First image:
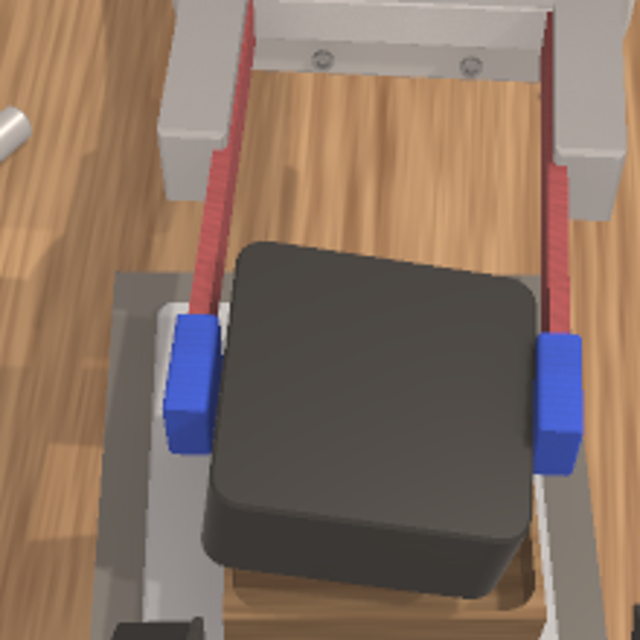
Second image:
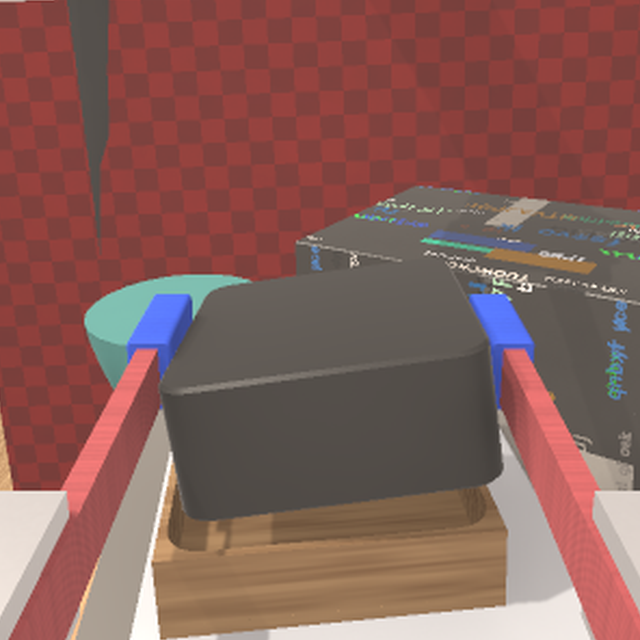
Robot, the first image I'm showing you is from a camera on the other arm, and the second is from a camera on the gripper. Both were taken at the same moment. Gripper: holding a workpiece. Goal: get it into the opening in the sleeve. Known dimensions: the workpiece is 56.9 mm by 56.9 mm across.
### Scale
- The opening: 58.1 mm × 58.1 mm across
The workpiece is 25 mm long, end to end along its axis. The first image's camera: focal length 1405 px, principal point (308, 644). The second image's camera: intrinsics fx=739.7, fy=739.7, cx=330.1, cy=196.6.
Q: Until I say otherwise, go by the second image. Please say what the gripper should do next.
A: Tilt the workpiece's upper end 6 degrees to the right and 4 degrees toward the viewer, pivoting on its leading end. Turn it 5 degrees anticlockwise, as seen from its upper end. Shift the workpiece 4.7 mm to the left and 2.2 mm away from the viewer. Then push it straight in.
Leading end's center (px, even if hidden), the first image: (358, 454)
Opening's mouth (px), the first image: (380, 481)
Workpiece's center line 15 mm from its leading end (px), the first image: (371, 413)
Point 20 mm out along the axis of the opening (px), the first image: (387, 421)
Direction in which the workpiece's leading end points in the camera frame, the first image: [-0.13, 0.38, 0.92]
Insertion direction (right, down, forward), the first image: [-0.02, 0.45, 0.89]
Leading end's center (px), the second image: (341, 424)
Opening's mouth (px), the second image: (319, 444)
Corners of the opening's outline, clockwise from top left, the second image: (194, 386), (426, 369), (495, 524), (162, 554)
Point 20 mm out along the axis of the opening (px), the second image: (316, 357)
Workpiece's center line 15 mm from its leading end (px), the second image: (331, 356)
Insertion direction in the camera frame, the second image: [0.04, 0.97, 0.25]
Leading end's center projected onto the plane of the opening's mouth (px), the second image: (342, 448)
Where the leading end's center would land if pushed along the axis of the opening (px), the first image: (357, 470)
